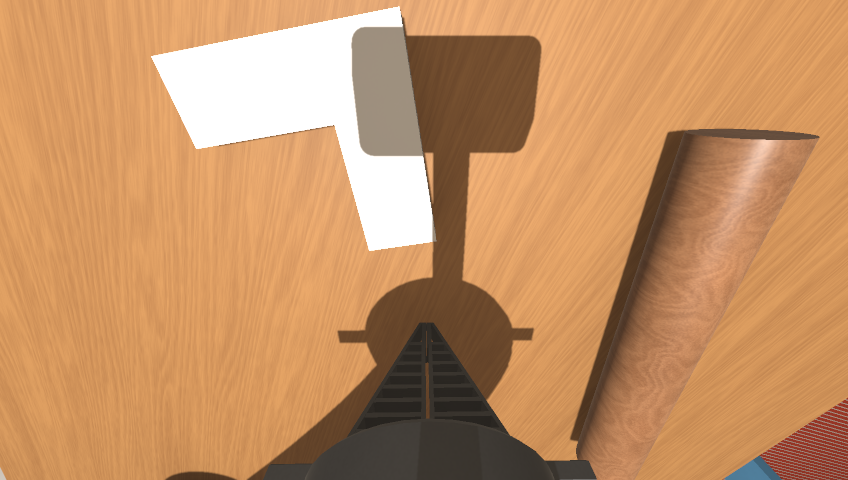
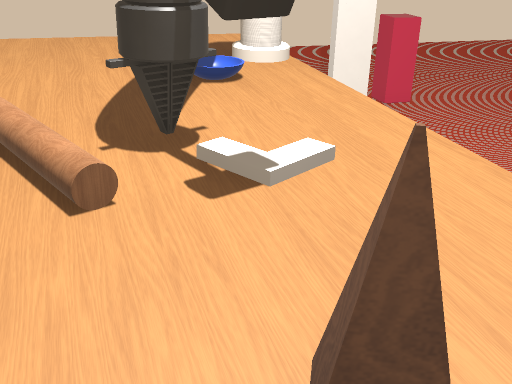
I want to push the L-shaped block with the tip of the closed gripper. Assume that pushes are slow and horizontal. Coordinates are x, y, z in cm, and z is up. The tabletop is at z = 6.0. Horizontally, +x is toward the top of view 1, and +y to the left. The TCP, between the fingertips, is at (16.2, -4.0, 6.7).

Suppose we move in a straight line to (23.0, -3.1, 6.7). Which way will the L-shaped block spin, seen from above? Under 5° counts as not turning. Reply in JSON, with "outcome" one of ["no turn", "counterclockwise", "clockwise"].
{"outcome": "counterclockwise"}

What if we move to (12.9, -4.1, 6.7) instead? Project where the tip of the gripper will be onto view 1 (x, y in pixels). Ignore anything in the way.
(427, 373)

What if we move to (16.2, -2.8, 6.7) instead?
(405, 329)
